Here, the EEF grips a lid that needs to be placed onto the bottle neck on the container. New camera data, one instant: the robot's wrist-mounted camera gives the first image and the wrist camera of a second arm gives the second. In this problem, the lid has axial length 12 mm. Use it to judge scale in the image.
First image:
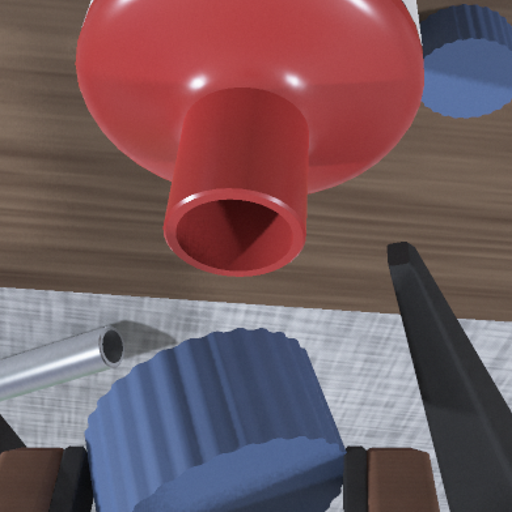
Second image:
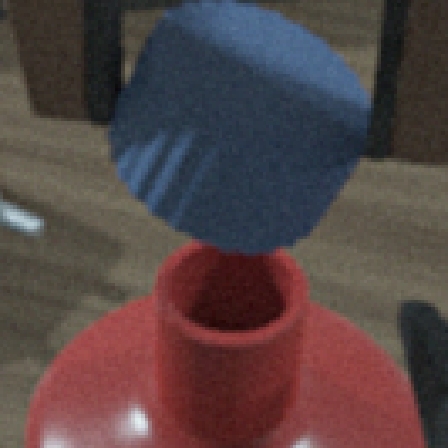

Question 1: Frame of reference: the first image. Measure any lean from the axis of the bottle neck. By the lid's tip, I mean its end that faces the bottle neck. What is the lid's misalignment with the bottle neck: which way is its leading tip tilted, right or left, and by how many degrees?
Left, 21 degrees
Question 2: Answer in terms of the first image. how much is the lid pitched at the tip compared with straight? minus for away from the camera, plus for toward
-5°
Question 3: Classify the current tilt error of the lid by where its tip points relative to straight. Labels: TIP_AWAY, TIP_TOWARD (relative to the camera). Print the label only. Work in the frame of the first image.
TIP_AWAY
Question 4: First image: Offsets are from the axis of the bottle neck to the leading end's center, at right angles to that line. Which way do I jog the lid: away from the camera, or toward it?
toward
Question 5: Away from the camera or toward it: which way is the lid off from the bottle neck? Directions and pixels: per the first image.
away
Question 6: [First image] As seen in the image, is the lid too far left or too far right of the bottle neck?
Too far left
